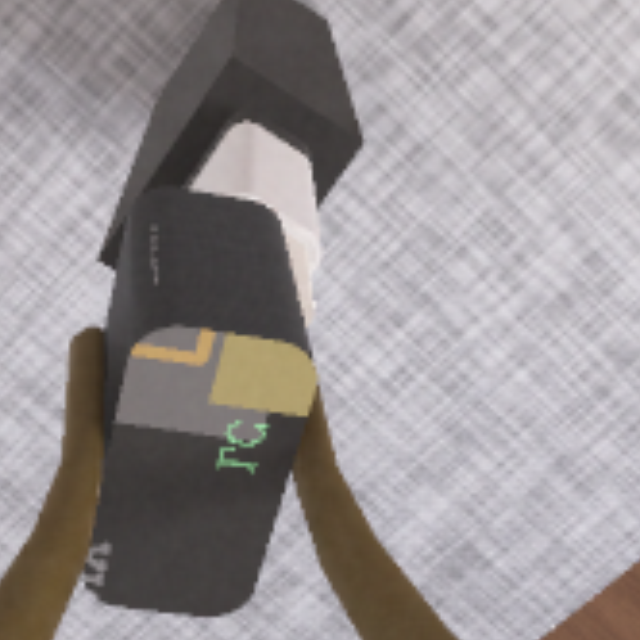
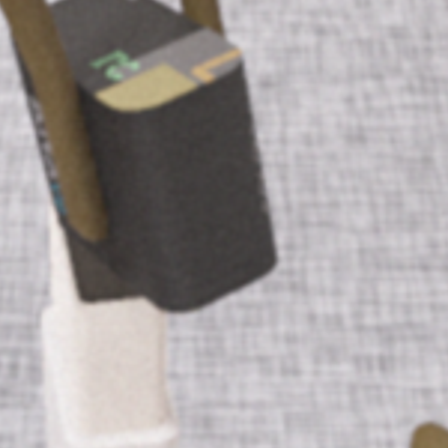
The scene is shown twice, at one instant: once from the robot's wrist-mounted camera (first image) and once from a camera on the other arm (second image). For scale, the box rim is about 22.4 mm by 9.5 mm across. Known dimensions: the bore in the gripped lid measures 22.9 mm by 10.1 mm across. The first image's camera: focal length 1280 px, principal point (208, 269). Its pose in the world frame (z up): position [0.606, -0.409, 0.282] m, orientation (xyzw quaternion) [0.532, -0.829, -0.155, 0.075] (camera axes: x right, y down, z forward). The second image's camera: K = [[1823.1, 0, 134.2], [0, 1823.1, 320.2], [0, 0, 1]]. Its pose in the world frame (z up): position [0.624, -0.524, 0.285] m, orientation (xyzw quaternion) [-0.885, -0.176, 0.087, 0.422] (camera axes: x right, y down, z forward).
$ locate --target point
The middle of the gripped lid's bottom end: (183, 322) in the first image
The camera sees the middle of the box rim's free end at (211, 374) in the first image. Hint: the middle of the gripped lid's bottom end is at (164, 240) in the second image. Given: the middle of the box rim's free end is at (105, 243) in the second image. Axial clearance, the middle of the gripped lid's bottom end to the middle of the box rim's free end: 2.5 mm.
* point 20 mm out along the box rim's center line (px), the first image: (201, 477)
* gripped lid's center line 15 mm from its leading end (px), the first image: (190, 419)
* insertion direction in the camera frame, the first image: [0.04, -0.34, 0.94]
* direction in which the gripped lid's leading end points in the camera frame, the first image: [-0.06, -0.49, 0.87]
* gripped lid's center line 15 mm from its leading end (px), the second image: (137, 114)
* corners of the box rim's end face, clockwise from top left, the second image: (47, 187), (133, 179), (169, 304), (75, 314)
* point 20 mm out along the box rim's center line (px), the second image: (102, 78)
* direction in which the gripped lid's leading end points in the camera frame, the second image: [0.19, 0.80, 0.57]
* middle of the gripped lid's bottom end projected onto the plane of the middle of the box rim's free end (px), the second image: (164, 260)
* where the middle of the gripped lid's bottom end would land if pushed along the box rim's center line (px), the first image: (184, 312)
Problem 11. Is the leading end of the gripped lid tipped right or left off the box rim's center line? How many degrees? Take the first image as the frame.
7° left
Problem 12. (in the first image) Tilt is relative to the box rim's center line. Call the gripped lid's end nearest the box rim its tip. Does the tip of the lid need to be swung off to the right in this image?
Yes.
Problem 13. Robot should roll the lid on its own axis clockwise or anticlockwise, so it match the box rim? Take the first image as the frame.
clockwise
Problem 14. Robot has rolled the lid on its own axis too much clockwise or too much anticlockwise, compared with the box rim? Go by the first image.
anticlockwise
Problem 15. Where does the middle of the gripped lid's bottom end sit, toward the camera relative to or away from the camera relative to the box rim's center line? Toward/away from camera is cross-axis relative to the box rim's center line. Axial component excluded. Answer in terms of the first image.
toward
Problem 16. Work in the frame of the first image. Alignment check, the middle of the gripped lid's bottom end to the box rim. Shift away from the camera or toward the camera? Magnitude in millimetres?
6 mm away
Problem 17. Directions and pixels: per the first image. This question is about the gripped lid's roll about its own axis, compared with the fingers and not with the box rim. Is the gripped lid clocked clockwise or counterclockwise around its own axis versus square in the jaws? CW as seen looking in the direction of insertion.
clockwise
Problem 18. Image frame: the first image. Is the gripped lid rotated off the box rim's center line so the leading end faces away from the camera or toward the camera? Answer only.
toward
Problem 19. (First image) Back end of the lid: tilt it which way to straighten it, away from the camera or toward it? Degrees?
Toward the camera, 9°
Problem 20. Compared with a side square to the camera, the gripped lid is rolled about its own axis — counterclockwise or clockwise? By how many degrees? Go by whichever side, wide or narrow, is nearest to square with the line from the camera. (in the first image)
15° clockwise
